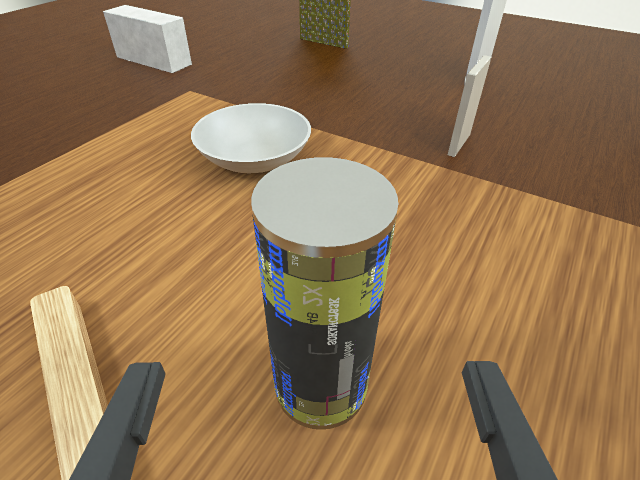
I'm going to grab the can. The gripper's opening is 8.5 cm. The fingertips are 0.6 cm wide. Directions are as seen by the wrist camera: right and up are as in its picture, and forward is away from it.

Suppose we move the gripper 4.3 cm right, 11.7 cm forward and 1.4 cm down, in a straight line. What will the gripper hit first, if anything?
The can

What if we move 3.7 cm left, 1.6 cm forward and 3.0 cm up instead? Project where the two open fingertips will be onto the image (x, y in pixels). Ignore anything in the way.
[67, 258] and [333, 258]

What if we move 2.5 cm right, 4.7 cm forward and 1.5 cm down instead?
[272, 368] and [487, 367]
